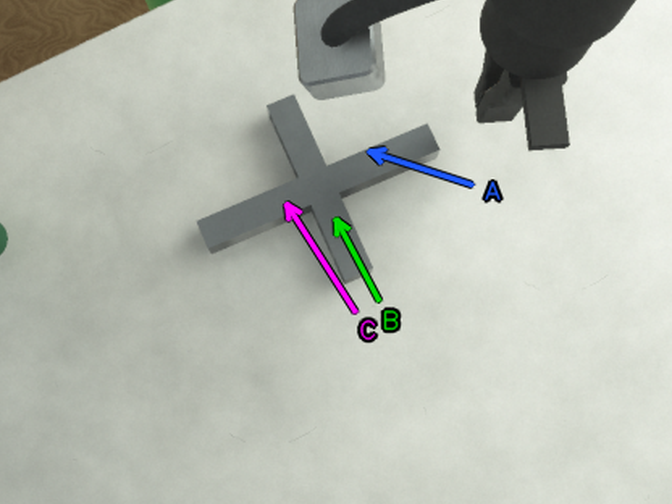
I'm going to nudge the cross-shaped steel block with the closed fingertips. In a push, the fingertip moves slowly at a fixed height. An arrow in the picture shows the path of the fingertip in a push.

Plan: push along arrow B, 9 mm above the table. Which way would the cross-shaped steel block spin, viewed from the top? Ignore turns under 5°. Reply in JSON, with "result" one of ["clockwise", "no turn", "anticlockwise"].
{"result": "no turn"}
